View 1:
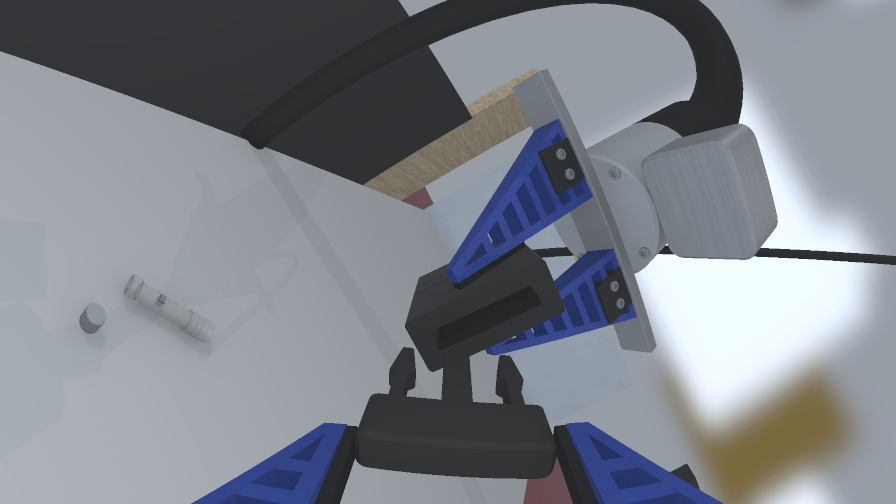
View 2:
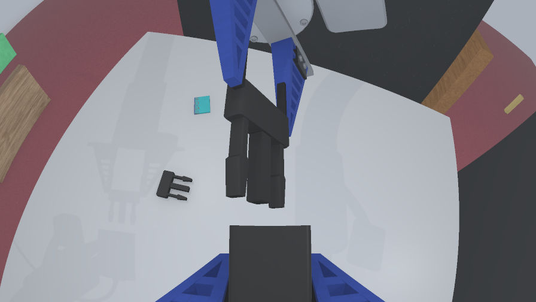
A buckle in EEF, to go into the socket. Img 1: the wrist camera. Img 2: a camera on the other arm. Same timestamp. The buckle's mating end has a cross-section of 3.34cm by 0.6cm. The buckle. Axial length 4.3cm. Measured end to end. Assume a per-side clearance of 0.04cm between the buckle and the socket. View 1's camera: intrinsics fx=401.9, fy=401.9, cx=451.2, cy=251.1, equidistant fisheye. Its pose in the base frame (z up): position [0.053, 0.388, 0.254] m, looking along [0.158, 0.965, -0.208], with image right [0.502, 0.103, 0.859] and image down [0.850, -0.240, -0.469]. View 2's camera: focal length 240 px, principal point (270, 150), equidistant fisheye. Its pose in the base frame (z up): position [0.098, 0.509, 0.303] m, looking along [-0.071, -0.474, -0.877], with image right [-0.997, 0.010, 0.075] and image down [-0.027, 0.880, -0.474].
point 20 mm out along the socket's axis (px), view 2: (270, 167)
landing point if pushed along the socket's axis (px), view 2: (258, 230)

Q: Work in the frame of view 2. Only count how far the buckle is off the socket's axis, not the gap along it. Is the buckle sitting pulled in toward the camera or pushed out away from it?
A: Pushed out away from the camera, 12 mm.

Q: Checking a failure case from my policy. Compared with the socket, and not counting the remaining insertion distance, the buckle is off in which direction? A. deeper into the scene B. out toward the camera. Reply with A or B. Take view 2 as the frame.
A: A
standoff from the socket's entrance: 10 mm
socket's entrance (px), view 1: (485, 318)
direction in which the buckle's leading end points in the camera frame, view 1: [0.01, -0.18, 0.98]

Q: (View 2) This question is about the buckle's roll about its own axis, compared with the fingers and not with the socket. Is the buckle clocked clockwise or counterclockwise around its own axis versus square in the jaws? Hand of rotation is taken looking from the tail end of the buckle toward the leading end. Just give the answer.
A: clockwise
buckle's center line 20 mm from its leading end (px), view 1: (456, 398)
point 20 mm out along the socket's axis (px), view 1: (493, 345)
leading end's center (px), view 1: (456, 361)
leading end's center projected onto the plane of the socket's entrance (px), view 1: (455, 346)
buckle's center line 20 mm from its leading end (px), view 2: (259, 151)

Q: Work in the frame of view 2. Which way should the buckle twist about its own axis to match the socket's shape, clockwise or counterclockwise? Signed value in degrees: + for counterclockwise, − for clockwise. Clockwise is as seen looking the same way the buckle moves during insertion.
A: +30.8
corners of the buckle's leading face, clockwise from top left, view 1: (402, 346), (511, 355), (508, 374), (401, 366)
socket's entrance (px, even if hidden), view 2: (270, 229)

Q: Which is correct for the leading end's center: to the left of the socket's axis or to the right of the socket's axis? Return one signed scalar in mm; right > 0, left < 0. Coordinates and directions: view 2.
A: -4

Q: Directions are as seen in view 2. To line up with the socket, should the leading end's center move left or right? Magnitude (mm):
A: 4 mm right
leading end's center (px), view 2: (258, 202)

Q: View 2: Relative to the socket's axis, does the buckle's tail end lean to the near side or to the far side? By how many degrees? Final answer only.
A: 0.9° to the far side
